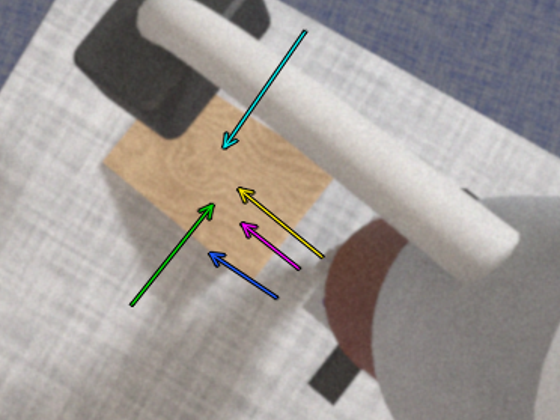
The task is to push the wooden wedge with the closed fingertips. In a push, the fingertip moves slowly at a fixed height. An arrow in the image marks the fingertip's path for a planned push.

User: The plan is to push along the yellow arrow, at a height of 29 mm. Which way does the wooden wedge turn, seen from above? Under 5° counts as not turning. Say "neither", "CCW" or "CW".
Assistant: neither
